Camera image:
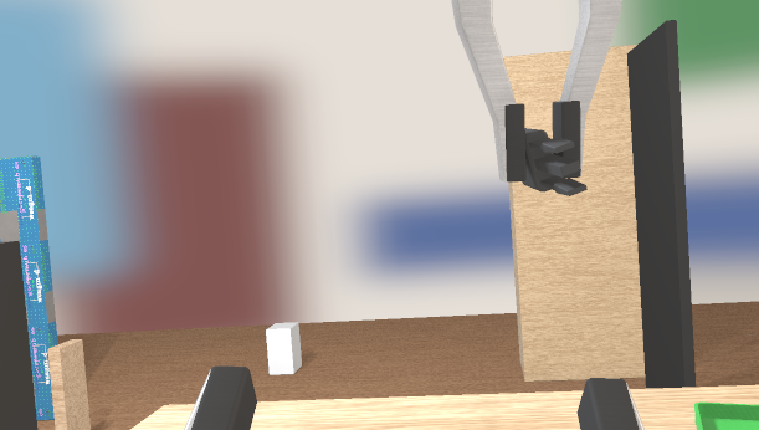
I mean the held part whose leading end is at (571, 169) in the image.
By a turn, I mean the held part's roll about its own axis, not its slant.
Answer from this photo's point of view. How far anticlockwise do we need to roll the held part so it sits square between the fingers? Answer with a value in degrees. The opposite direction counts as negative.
-16

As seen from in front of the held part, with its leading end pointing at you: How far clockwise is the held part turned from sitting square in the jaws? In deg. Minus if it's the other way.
-16

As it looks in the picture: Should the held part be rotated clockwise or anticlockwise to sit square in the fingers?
clockwise
